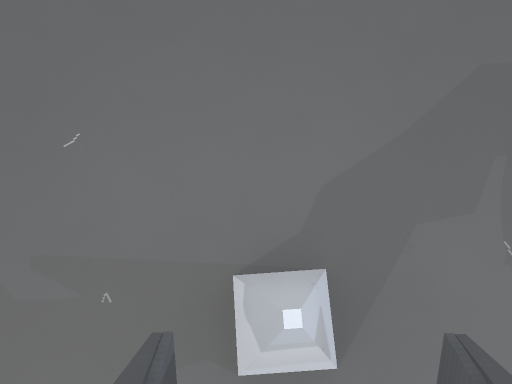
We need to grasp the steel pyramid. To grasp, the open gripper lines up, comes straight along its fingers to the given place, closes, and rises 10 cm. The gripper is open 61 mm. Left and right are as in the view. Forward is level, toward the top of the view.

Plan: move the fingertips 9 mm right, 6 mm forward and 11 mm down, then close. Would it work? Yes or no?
Yes
